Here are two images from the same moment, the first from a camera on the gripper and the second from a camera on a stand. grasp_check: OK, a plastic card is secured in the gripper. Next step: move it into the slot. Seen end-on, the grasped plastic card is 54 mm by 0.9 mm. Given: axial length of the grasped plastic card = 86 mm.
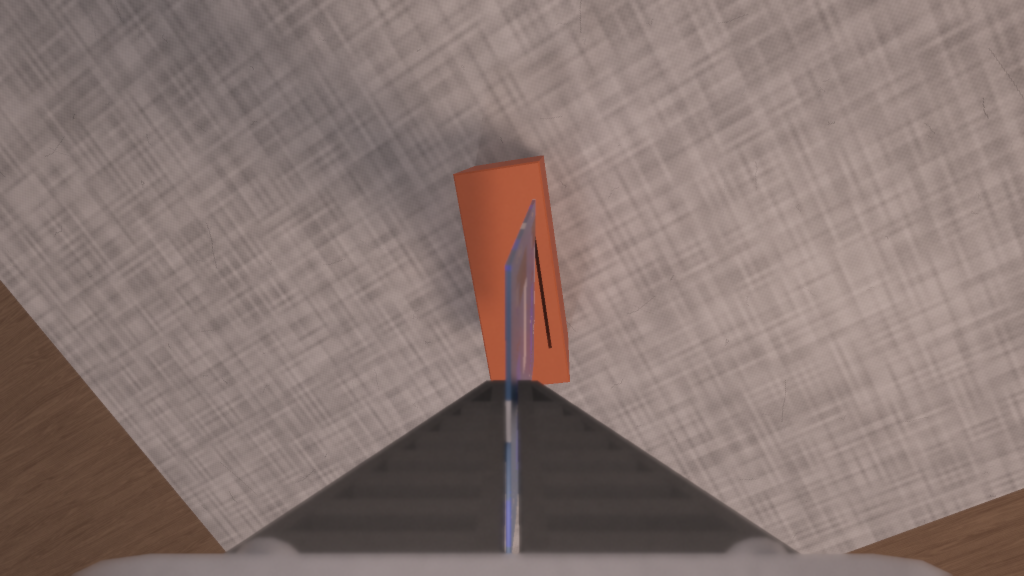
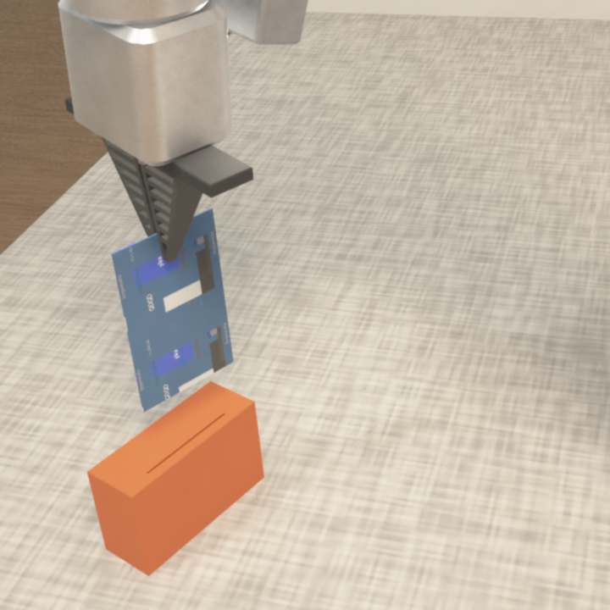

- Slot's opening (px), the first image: (540, 281)
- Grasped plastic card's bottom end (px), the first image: (533, 283)
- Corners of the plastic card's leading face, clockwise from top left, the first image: (532, 203), (535, 203), (533, 358), (531, 357)
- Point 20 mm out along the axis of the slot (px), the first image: (538, 297)
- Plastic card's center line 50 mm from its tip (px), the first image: (522, 342)
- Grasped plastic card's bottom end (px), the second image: (189, 386)
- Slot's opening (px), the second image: (187, 442)
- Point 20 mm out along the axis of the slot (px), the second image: (181, 410)
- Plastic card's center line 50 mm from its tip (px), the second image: (174, 299)
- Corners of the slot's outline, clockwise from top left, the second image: (147, 471), (222, 414), (224, 414), (149, 472)
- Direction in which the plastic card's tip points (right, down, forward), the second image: [0.07, 0.84, 0.54]
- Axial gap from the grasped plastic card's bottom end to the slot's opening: 30 mm
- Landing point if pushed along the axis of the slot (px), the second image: (197, 434)
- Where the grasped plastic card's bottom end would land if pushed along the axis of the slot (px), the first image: (537, 262)
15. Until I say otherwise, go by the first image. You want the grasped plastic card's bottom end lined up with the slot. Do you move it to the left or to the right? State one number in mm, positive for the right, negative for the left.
1
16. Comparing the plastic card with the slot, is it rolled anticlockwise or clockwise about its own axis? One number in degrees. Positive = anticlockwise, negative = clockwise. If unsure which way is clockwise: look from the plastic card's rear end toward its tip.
-9
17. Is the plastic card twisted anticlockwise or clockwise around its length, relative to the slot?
Clockwise
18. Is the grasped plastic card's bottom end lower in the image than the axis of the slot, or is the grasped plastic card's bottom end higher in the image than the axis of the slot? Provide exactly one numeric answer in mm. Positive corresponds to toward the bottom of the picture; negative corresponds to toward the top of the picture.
-7
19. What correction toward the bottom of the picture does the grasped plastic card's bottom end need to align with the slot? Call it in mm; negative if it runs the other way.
7
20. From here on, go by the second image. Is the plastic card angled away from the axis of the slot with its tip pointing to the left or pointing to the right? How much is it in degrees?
0°
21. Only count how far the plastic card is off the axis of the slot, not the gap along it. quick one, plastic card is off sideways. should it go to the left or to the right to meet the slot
to the left
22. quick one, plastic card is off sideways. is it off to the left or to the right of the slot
to the right
